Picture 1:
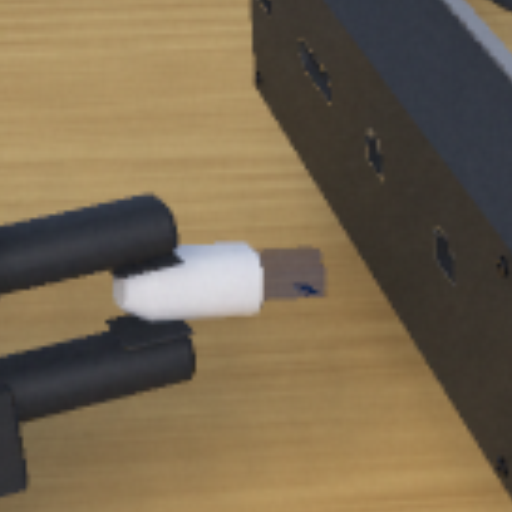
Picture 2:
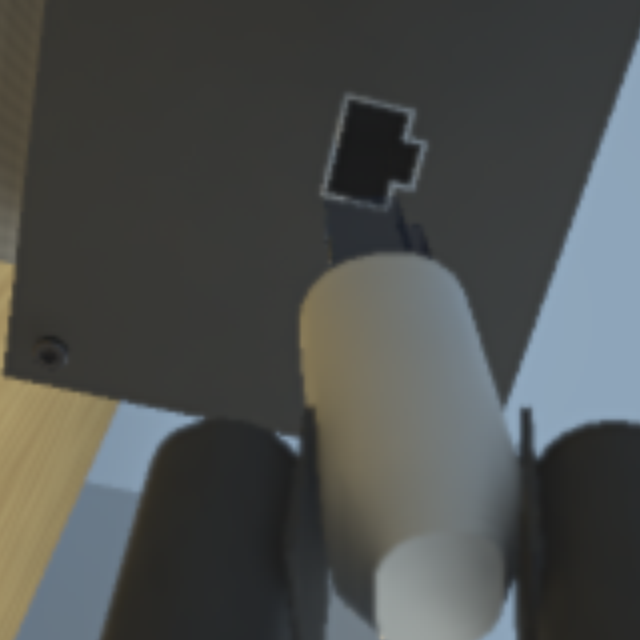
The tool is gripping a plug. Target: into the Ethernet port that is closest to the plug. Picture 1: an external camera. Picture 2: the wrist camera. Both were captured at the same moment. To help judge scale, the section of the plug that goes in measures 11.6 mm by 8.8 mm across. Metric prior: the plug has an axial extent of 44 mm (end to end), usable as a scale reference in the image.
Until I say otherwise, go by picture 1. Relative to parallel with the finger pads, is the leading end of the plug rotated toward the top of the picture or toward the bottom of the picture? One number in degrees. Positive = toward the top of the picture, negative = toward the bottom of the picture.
-10
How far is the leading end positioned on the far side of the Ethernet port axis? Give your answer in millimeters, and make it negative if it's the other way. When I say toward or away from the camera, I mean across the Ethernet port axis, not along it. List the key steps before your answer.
Picture 1: leading end at (317, 274), Ethernet port at (443, 256)
Picture 2: leading end at (362, 250), Ethernet port at (367, 153)
Let g be the gap along the axis, d the offset away from picture 1's camera, and s the offset downward in picture 1
s ≈ -2.1 mm
In picture 1 it looks 27.7 mm out along the axis: 0.96 g + 0.29 d = 27.7
In picture 2 it looks 9.0 mm out along the axis: 0.43 g - 0.8 d + 0.41 s = 9.0
Solving: g = 28.0 mm, d = 2.7 mm
Answer: 2.7
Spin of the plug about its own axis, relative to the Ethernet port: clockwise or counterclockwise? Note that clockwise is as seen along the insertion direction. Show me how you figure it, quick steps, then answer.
Across its leading end, its midline runs from (316, 293) to (318, 254)
Matched to the Ethernet port, that would run from (314, 291) to (320, 256)
So it's rolled about 15° counterclockwise
Answer: Counterclockwise
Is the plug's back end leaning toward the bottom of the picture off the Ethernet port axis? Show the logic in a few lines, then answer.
Leading end at (317, 274)
30 mm back along its center line: (183, 282)
If it were straight, that would be at (183, 302)
The difference has a component of 19.8 px toward the top of the picture
At about 4.74 px/mm, that's 19.8 / 4.74 = 4.2 mm
Its back end leans asin(4.2 / 30) = 8° that way, so its leading end points toward the bottom of the picture
Answer: No
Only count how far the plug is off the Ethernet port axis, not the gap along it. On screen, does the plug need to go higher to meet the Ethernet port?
No
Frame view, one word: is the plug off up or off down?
up
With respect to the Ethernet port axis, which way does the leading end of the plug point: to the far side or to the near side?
Far side
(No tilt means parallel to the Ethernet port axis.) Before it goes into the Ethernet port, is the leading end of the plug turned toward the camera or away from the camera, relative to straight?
away
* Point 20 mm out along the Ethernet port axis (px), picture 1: (357, 275)
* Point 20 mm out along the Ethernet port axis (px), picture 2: (357, 240)
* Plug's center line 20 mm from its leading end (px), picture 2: (391, 379)
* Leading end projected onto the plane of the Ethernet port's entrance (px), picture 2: (375, 126)
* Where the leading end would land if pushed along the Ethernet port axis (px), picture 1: (438, 248)
